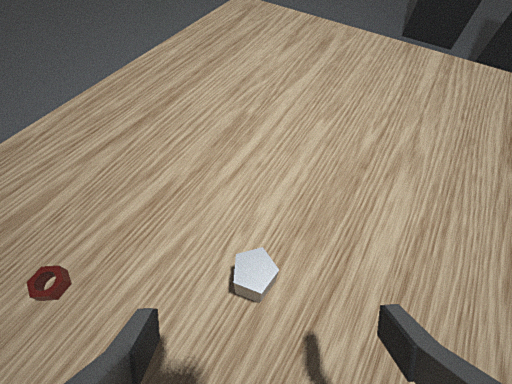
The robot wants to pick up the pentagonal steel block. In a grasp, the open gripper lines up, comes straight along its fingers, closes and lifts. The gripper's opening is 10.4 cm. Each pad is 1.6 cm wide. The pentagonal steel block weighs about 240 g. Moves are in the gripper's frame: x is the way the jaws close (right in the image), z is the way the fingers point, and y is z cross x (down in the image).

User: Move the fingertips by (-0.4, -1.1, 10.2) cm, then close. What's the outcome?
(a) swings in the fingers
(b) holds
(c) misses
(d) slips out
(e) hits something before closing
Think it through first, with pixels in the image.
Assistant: Open fingertips: (193, 229) and (316, 228)
Their height above the table: 4.1 cm
Way in: clear.
Between the pads: nothing. They close 0.6 cm to the side of it.
Answer: c

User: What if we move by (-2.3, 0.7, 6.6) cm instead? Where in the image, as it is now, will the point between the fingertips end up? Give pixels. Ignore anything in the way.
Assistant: (230, 270)

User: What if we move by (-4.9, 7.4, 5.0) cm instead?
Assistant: (194, 368)
